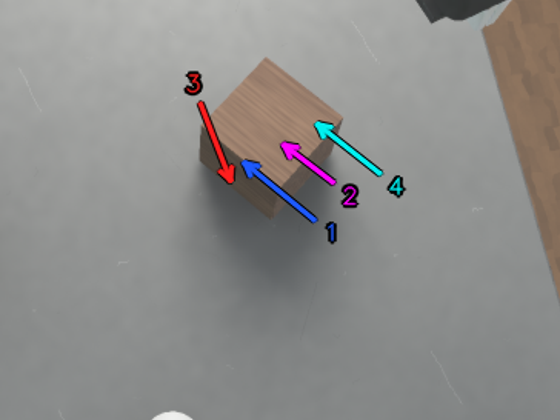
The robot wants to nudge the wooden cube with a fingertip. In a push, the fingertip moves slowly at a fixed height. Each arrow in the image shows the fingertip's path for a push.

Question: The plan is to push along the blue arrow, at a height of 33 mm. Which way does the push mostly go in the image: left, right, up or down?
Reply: left

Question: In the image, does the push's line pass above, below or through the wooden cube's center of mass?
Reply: Below it

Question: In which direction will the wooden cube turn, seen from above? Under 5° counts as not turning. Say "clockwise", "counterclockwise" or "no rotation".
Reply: clockwise
